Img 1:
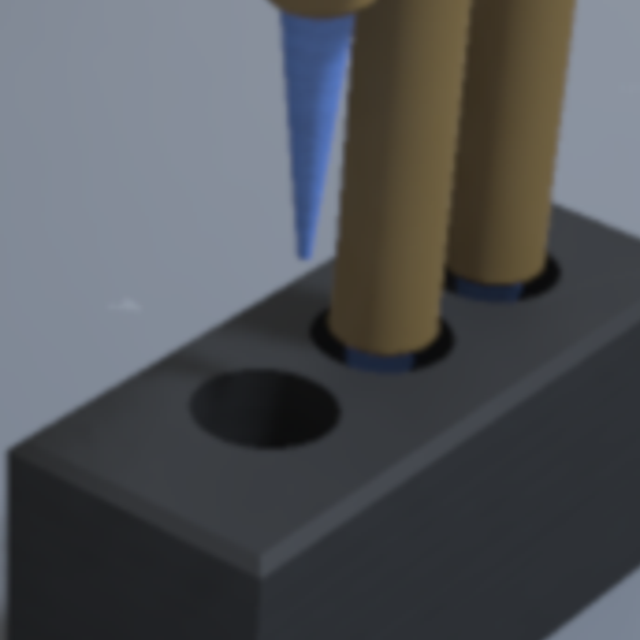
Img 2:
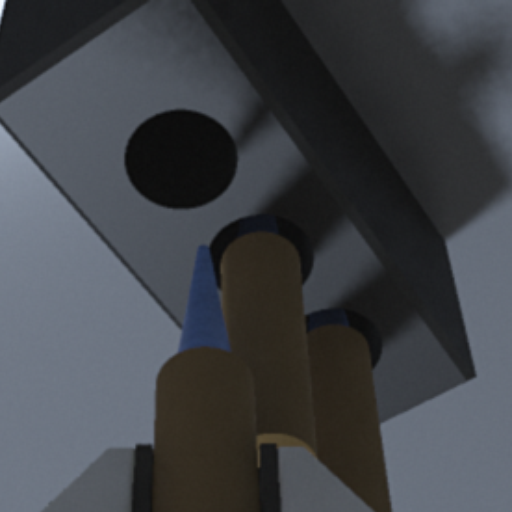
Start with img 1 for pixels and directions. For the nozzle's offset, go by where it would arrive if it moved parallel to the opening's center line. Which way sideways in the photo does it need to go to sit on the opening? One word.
left

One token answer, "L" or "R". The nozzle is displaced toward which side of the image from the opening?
R

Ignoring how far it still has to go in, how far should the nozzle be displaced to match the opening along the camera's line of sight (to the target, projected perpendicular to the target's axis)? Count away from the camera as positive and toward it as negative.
-3.6 mm

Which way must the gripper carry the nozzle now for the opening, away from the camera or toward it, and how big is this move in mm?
Toward the camera, 3.6 mm.

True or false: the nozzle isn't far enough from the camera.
False
